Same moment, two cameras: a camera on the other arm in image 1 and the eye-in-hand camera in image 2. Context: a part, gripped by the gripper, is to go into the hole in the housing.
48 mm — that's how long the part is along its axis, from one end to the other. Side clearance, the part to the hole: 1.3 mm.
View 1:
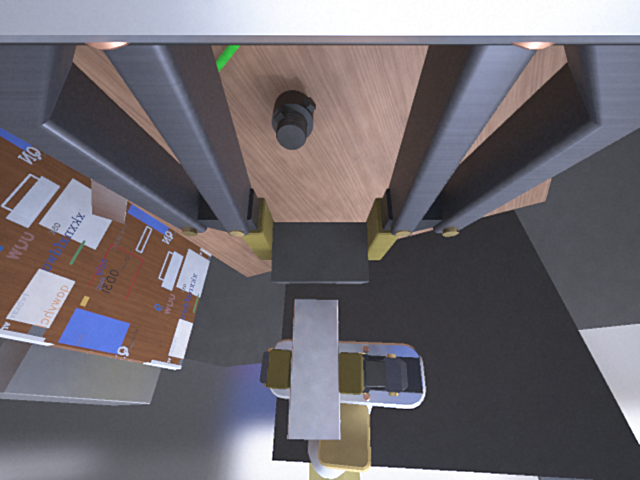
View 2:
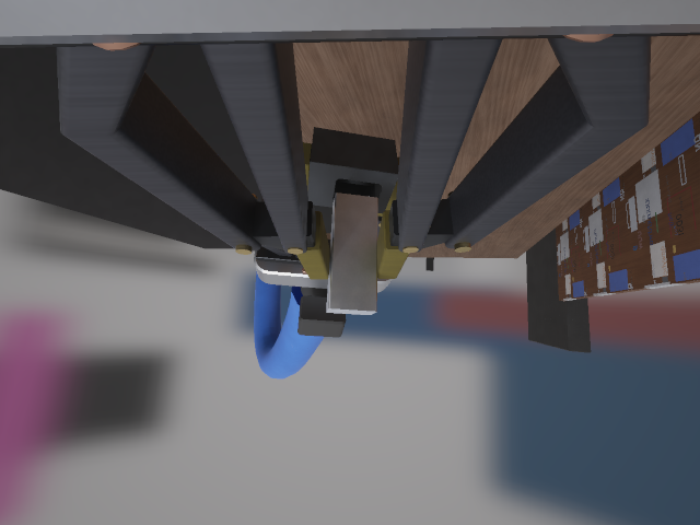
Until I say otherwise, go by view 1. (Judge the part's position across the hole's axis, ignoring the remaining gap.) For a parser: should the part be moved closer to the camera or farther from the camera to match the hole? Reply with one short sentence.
It should be moved closer to the camera.
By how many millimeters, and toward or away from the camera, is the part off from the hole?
3.1 mm away from the camera.
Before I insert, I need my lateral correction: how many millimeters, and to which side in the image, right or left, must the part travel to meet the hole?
1.8 mm, left
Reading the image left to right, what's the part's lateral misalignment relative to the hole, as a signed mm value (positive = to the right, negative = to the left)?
+1.8 mm
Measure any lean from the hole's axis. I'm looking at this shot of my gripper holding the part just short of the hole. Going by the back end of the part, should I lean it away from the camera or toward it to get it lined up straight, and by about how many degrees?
Away from the camera, 16°
